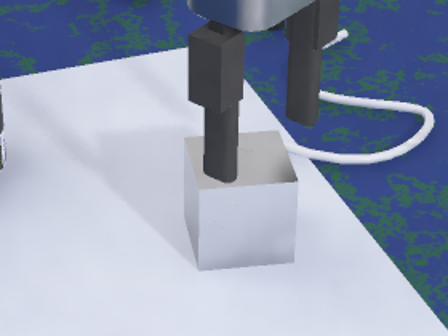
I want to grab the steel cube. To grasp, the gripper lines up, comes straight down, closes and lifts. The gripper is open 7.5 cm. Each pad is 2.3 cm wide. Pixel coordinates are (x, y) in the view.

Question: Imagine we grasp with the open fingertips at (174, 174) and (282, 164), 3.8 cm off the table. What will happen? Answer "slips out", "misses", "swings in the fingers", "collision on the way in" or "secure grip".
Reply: swings in the fingers
